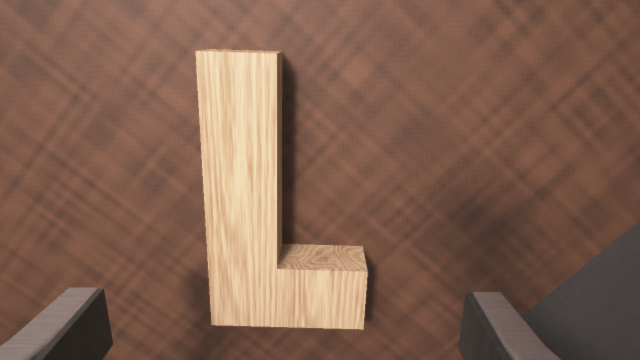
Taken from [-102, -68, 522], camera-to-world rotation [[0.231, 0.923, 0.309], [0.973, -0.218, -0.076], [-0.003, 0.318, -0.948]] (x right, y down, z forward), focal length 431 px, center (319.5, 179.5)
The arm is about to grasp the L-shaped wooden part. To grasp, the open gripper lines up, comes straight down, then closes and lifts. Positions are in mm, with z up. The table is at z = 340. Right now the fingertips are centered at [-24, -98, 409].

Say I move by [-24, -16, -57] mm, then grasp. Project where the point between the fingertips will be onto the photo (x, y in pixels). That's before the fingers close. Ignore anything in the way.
[244, 193]

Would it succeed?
Yes

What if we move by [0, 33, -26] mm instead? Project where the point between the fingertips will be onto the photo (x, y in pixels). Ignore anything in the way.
[380, 255]

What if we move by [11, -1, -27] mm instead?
[295, 298]

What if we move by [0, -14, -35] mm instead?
[257, 269]

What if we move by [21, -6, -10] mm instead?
[285, 353]

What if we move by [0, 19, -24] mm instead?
[340, 266]

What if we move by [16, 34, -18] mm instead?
[394, 305]
